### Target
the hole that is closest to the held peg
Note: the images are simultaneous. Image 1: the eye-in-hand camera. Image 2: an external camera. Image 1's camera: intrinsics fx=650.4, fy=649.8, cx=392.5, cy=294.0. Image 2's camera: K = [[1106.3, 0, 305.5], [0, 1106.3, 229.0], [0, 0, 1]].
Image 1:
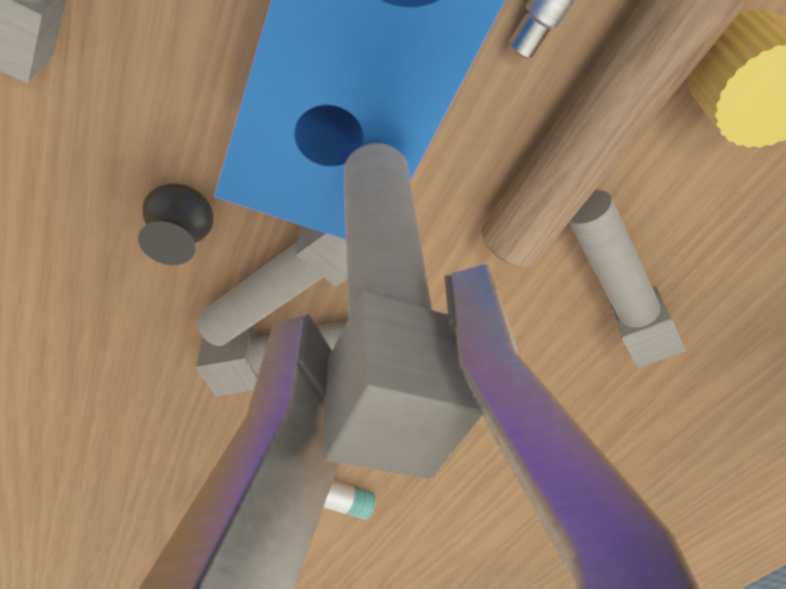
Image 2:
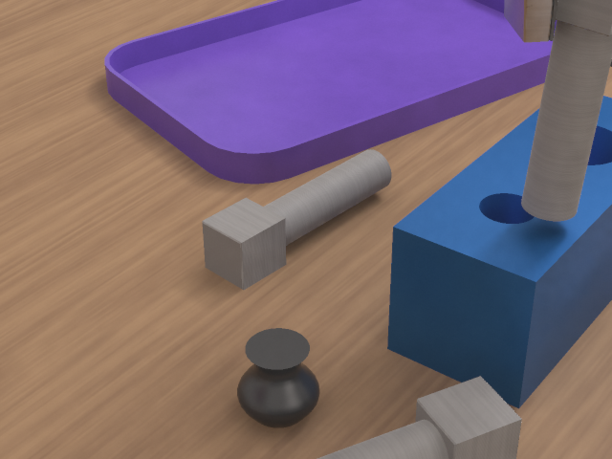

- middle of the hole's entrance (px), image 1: (328, 136)
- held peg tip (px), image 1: (376, 172)
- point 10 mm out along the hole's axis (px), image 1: (326, 154)
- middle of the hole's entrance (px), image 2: (508, 208)
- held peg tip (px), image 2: (548, 206)
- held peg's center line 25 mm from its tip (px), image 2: (562, 143)
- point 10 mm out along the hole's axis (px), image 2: (510, 184)
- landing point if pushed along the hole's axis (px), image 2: (546, 224)
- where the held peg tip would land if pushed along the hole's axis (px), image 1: (376, 159)
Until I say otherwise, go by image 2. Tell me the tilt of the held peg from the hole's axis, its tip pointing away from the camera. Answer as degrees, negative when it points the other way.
-1
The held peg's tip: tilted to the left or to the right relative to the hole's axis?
left
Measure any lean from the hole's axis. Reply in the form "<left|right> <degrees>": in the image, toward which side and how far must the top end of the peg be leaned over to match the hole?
left 4
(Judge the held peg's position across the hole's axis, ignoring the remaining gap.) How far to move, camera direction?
8 mm away from the camera.
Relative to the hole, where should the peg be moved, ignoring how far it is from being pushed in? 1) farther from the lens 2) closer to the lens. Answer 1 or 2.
1
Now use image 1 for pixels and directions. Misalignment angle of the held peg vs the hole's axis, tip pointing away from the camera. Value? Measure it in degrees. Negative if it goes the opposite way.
2
